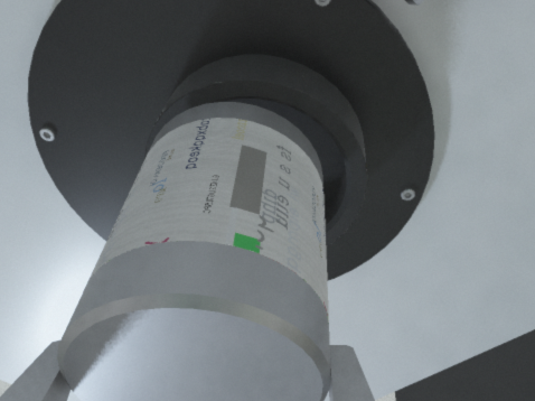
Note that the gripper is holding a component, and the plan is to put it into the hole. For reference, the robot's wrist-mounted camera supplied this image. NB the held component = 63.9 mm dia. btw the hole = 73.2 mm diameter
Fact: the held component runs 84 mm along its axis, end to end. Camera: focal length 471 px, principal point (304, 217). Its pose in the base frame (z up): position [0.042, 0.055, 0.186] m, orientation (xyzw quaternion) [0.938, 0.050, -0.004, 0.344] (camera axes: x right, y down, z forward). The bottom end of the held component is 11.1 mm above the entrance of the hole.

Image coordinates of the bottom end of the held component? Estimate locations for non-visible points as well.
(236, 178)

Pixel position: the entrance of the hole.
(256, 184)

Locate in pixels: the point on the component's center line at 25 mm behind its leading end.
(228, 222)

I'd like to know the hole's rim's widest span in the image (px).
183

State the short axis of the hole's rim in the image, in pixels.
146

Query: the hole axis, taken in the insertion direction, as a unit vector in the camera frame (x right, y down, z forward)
[0.04, -0.64, 0.76]

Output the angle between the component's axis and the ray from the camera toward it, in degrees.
37

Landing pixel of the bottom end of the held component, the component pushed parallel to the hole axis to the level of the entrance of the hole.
(241, 161)

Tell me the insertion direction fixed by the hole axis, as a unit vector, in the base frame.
[0.00, 0.00, -1.00]

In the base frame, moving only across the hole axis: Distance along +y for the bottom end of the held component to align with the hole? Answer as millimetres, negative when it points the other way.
-10

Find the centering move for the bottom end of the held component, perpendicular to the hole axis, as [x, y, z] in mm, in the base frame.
[6.1, -10.5, 0.0]

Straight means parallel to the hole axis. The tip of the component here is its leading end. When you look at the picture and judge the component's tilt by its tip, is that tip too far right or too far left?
The tip is too far left.

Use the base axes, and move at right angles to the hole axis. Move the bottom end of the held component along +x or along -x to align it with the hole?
+x

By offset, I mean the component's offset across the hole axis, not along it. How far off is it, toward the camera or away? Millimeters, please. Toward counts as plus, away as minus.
+9 mm

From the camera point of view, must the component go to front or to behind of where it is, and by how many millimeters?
To behind, 9 mm
